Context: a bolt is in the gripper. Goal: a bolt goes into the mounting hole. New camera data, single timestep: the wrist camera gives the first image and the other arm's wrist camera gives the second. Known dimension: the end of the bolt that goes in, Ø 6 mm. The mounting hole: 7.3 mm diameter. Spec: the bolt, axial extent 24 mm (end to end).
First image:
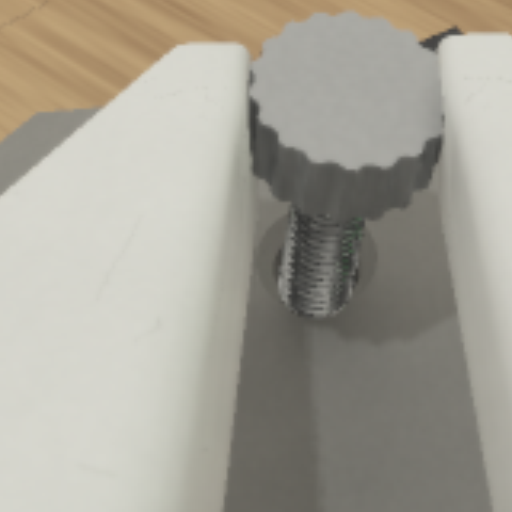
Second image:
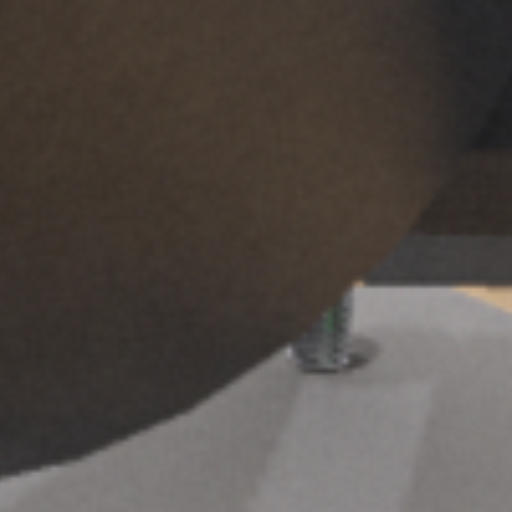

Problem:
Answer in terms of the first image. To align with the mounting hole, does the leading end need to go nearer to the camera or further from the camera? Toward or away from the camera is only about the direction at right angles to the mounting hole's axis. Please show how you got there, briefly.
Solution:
The first image: leading end at (314, 288), mounting hole at (316, 257)
The second image: leading end at (317, 357), mounting hole at (328, 353)
Let g be the gap along the axis, d the offset away from the first image's camera, and s the offset to the right in the first image
s ≈ -0.3 mm
In the first image it looks -2.3 mm out along the axis: 0.56 g + 0.83 d = -2.3
In the second image it looks -0.3 mm out along the axis: 0.93 g + 0.37 d - 0.08 s = -0.3
Solving: g = 1.0 mm, d = -3.5 mm
=> Further
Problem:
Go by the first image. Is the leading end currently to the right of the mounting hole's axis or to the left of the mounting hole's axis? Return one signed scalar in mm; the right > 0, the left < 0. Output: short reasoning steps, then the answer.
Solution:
Leading end at (314, 288), mounting hole at (316, 257)
Gap along the axis ≈ 1.0 mm
Pushed straight in, it lands at (314, 295)
Its miss has a component of 3.9 px to the left
Scale that way ≈ 12.29 px/mm
Offset = 3.9 / 12.29 = 0.3 mm
=> -0.3
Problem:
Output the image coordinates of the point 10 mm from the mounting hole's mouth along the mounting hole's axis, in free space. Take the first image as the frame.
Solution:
(312, 182)
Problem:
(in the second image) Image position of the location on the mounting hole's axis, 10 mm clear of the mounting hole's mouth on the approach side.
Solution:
(321, 253)
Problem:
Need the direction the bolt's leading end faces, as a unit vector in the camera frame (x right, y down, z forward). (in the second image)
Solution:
[-0.08, 0.89, 0.44]
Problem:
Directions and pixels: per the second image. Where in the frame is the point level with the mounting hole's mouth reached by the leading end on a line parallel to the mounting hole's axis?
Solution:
(318, 367)
